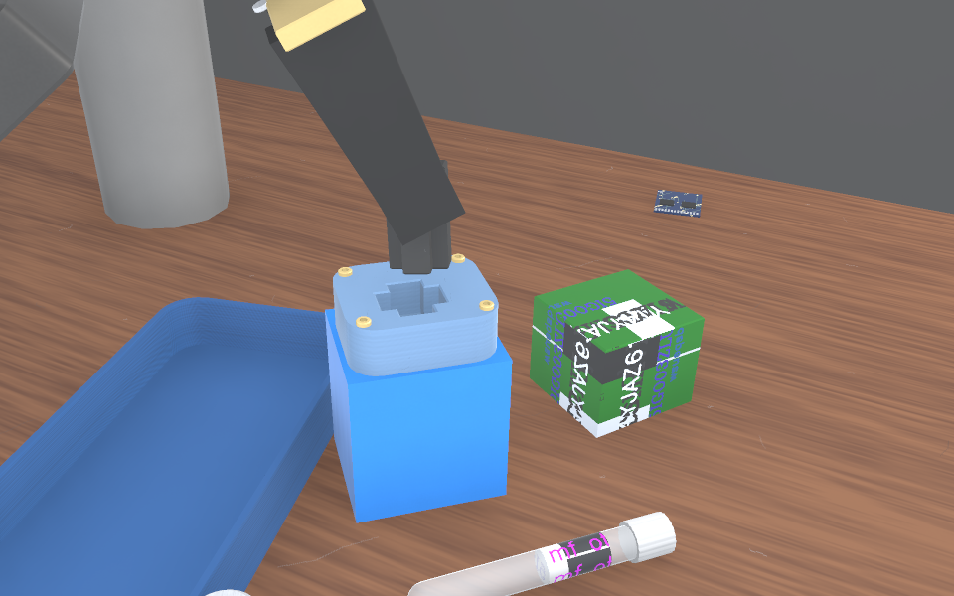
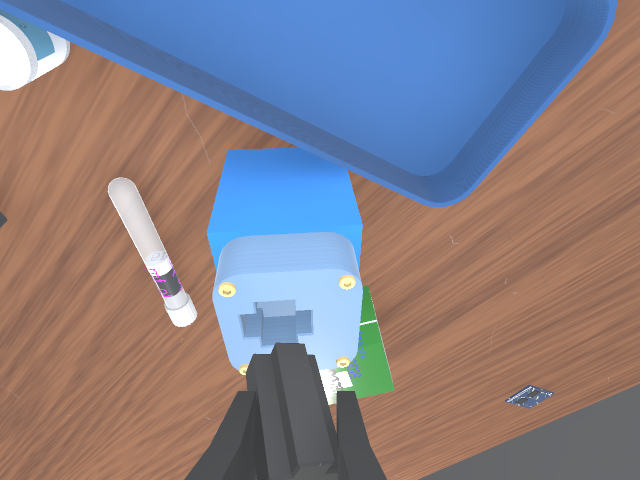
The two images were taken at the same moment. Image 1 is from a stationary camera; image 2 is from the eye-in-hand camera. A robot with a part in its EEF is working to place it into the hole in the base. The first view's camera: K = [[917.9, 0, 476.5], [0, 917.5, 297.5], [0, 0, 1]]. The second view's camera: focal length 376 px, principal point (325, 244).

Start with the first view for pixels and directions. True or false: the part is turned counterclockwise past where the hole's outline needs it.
False

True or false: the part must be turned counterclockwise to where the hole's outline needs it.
True

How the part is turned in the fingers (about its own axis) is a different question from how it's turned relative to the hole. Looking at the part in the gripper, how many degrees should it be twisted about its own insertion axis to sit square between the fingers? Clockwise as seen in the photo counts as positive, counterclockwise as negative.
-21°

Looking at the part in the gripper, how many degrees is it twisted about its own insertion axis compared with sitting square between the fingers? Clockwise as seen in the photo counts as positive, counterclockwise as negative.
21°

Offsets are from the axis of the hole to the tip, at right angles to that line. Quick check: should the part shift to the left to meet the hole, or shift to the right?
It should shift to the left.

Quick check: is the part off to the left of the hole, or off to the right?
It's off to the right.

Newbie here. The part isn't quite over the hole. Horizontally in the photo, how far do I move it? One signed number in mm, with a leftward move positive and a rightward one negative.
+3.8 mm

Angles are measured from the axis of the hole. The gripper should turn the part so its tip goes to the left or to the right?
So the tip goes to the left.

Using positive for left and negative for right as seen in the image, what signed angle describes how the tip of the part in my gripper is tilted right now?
-2°

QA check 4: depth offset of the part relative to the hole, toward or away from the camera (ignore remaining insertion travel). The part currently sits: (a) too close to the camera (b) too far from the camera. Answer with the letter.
b

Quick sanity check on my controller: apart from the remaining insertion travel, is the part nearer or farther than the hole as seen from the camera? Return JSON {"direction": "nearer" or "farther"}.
{"direction": "farther"}

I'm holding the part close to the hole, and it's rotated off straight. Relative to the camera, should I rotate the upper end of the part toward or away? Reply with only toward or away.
toward

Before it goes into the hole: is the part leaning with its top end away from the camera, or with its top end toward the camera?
away
